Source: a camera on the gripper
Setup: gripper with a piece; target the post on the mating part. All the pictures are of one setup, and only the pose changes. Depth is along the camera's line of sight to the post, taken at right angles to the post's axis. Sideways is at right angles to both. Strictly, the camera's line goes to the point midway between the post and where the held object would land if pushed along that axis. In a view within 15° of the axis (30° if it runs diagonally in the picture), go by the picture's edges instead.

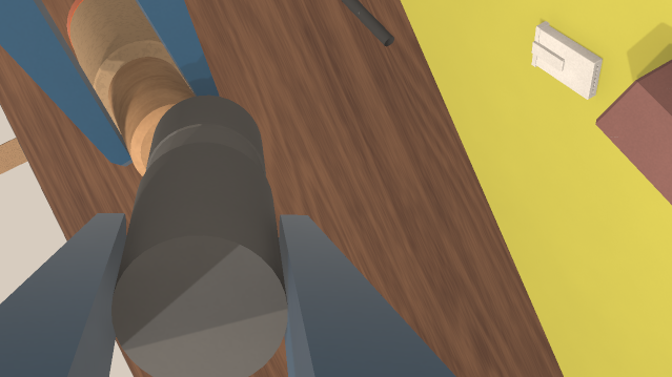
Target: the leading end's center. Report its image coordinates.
[207, 146]

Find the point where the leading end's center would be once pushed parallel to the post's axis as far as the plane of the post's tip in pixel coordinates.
[203, 141]

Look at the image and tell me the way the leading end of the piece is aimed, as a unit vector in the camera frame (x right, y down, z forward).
[0.02, -0.31, 0.95]

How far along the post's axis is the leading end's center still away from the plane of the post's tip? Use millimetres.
3 mm

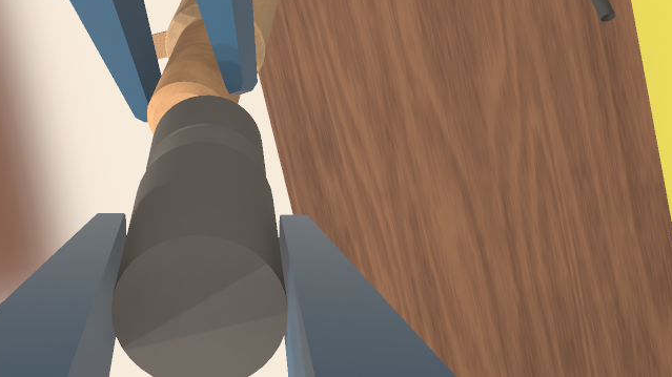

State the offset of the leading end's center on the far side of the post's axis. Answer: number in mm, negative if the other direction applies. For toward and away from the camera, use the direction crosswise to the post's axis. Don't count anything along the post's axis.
-3

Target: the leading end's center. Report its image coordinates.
[207, 146]

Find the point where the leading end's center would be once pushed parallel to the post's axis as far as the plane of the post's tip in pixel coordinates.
[215, 121]

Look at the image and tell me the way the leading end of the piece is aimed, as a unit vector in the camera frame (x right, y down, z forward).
[0.02, -0.31, 0.95]

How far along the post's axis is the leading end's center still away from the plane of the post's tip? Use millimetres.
12 mm

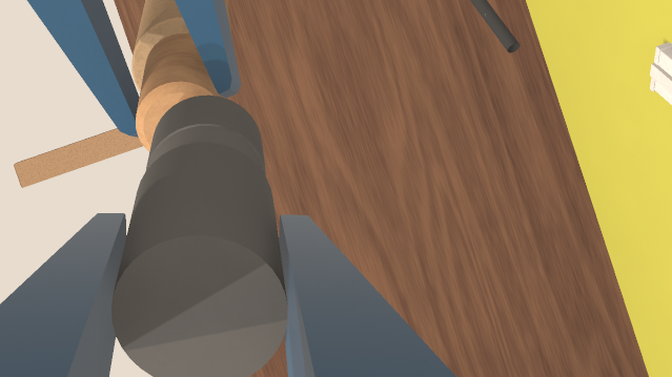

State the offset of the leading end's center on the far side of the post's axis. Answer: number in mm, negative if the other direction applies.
3

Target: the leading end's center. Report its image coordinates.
[207, 146]

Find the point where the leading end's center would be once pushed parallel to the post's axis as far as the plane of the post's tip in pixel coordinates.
[206, 137]

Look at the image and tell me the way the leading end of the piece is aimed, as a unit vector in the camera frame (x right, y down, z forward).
[0.02, -0.31, 0.95]

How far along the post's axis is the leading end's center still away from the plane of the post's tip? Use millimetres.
5 mm
